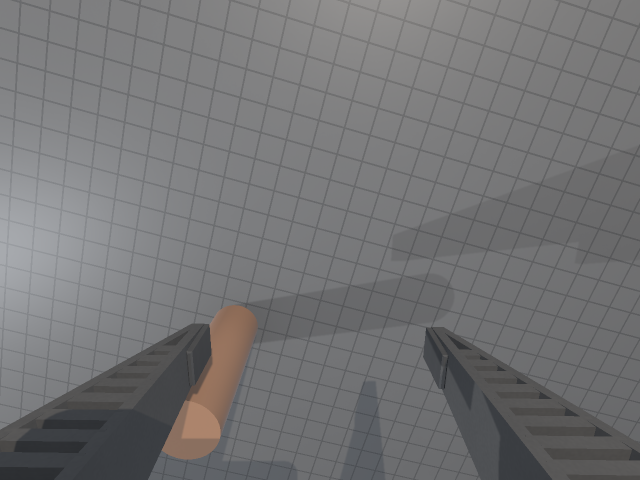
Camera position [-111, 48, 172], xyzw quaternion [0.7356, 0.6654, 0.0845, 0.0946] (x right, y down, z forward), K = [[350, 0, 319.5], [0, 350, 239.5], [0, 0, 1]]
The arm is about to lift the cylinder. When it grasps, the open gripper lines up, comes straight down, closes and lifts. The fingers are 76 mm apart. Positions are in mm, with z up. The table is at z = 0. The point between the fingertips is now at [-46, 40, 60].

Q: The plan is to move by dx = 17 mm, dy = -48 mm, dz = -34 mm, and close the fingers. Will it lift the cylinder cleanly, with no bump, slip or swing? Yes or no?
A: Yes

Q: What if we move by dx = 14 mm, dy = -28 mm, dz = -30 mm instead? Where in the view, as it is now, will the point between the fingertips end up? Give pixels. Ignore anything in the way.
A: [258, 338]

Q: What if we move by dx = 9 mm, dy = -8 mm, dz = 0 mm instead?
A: [299, 364]
